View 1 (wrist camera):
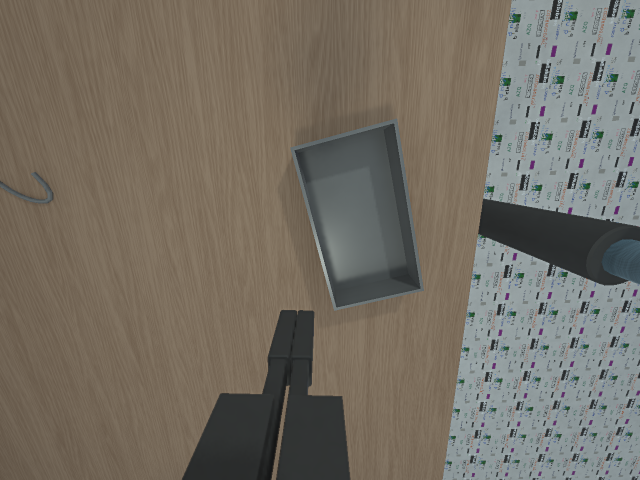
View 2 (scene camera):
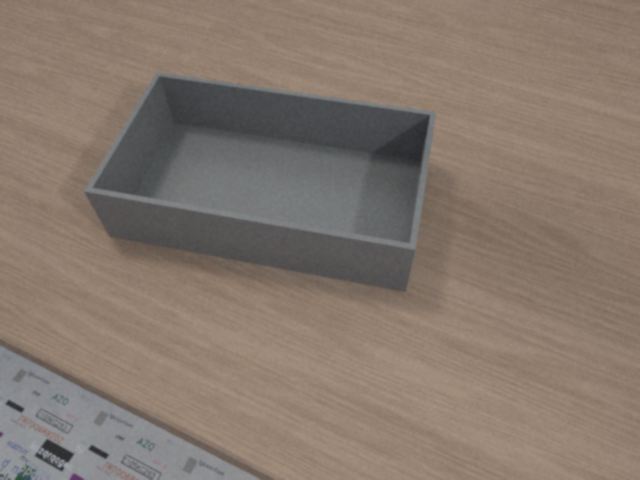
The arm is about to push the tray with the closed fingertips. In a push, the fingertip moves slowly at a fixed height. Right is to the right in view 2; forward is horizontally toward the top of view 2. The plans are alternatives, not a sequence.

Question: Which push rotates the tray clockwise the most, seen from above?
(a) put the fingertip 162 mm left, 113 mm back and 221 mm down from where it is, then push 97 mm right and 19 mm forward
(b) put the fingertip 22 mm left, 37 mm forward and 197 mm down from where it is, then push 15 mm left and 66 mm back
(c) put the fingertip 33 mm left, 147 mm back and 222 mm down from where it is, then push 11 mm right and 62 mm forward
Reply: (a)

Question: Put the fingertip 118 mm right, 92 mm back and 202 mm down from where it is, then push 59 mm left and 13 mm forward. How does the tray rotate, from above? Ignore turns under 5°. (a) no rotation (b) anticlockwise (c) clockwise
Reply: a

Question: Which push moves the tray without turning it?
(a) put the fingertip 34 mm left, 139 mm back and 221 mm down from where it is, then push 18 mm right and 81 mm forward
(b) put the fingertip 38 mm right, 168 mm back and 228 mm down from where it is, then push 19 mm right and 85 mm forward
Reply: (a)

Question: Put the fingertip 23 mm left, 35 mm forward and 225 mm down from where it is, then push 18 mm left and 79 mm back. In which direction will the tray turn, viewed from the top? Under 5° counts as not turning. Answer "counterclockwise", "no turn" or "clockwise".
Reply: counterclockwise

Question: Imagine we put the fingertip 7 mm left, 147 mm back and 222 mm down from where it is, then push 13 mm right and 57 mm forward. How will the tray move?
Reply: It slides, and turns counterclockwise by about 15° (seen from above).

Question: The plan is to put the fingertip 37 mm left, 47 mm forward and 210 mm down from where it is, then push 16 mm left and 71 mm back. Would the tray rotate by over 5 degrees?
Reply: Yes

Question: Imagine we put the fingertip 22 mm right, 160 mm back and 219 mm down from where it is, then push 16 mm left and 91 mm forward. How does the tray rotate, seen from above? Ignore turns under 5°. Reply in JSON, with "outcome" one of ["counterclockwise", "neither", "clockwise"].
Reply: {"outcome": "counterclockwise"}
